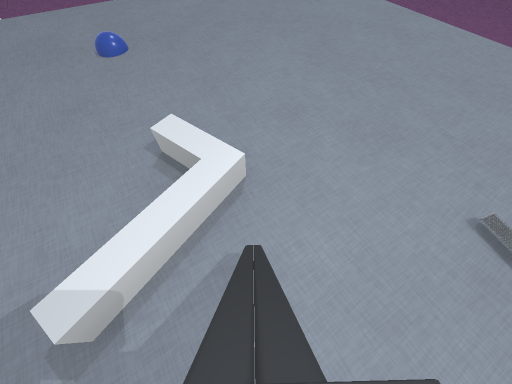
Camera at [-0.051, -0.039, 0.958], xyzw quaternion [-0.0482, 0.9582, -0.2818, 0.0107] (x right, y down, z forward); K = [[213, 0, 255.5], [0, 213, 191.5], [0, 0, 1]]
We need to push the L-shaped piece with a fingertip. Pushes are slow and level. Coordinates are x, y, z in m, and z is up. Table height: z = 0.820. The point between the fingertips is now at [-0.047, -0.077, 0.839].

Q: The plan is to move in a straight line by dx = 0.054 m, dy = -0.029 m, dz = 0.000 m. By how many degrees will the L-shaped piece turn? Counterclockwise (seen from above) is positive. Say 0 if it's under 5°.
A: 0

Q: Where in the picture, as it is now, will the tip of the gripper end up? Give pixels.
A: [176, 196]

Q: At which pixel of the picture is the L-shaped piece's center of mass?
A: [175, 198]

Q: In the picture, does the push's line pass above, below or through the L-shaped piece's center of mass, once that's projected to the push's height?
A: Through it
